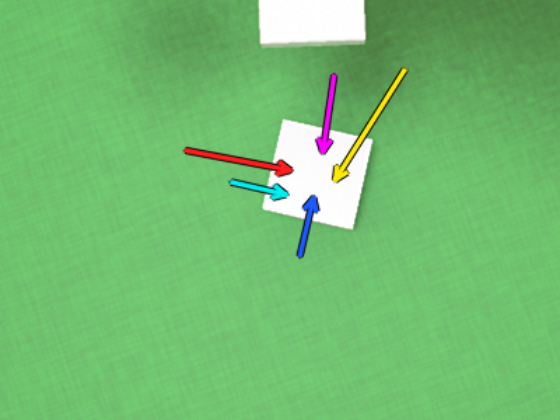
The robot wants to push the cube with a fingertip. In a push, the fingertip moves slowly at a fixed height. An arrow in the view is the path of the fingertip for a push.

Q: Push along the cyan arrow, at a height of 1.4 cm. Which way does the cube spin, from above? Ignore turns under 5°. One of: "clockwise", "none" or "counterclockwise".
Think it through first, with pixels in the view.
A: The push goes from [231, 182] to [285, 194].
In the view, it goes mostly right.
The center of mass is at [318, 177].
The push's line passes below the center of mass.
Pushing right, below the center of mass, turns it counterclockwise.
Answer: counterclockwise
